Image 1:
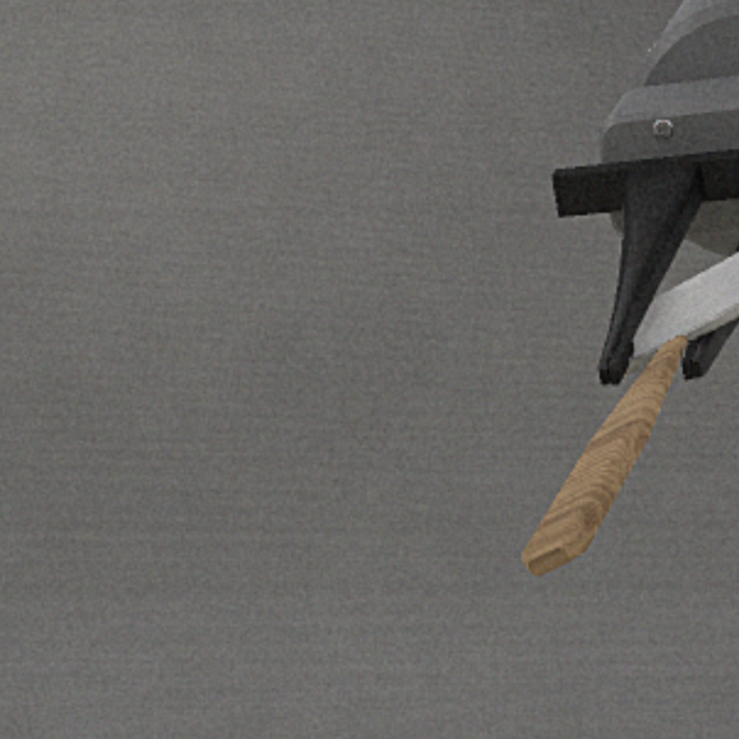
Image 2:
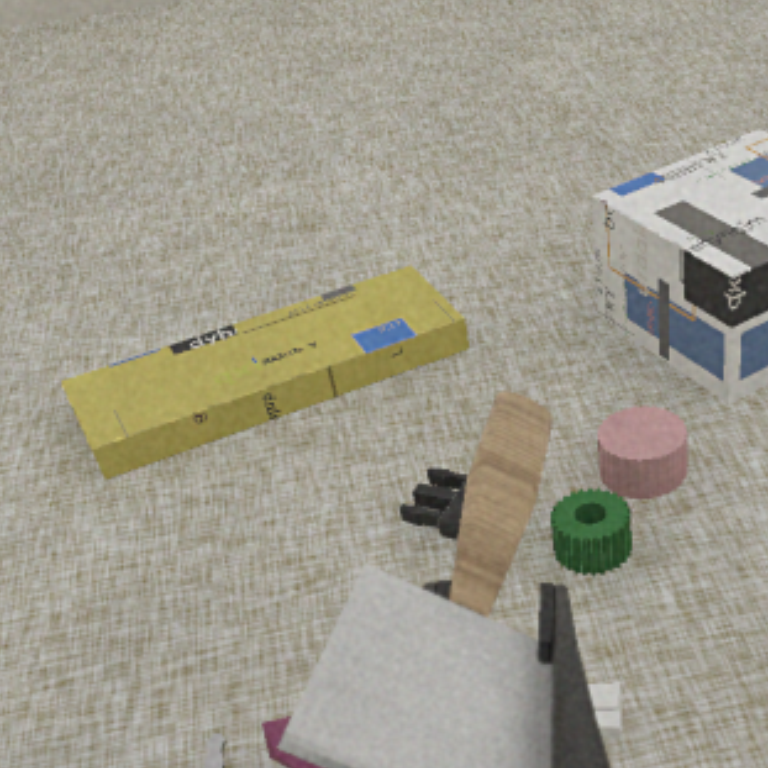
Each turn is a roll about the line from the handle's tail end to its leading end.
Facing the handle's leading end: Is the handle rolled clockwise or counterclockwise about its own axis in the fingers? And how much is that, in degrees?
24.5° counterclockwise
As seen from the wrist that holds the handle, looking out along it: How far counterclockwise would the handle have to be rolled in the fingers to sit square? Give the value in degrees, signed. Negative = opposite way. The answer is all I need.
24.5
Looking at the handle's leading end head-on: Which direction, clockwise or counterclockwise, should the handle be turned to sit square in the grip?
clockwise
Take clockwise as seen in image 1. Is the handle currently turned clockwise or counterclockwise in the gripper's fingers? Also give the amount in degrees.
24.5° counterclockwise
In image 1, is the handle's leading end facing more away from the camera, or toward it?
toward
